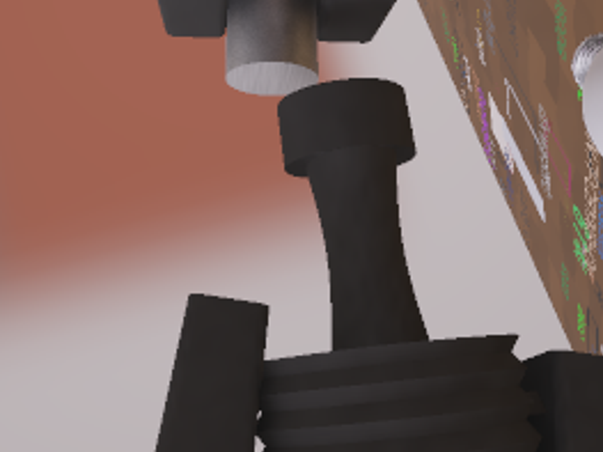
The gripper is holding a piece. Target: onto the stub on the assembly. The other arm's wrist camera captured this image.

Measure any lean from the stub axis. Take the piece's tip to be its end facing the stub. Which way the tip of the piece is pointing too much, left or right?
It points too much to the left.
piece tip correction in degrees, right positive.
7
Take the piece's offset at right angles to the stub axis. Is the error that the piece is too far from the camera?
No
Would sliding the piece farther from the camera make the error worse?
No
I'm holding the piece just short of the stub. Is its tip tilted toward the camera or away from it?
Toward the camera.
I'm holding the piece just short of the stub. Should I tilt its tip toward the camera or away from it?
Away from the camera.
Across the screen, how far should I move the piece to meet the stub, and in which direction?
9.9 mm to the left
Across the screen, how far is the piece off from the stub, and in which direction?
9.9 mm to the right
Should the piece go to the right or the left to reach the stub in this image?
The left
